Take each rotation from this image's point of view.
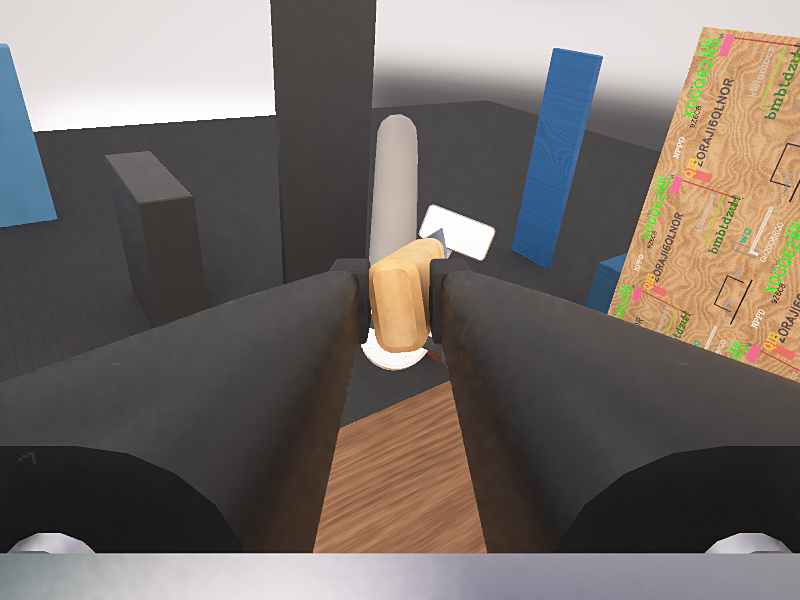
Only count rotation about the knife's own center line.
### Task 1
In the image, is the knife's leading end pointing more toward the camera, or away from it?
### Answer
Away
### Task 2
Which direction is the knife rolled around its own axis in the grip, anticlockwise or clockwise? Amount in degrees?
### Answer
8.3° anticlockwise
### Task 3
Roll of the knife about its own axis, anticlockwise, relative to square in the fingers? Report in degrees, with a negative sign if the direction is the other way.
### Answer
+8.3
